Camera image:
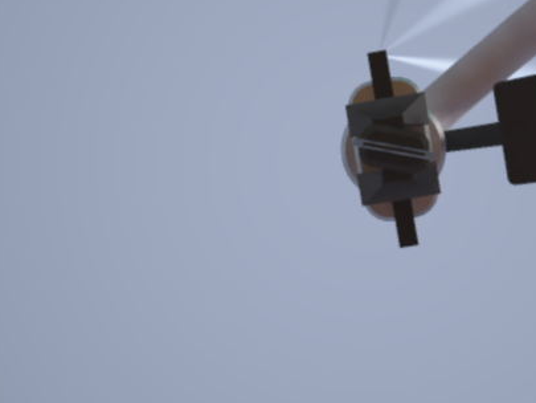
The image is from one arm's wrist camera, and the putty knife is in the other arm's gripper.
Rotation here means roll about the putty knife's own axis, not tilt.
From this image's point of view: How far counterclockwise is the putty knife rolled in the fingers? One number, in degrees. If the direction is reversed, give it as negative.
-20
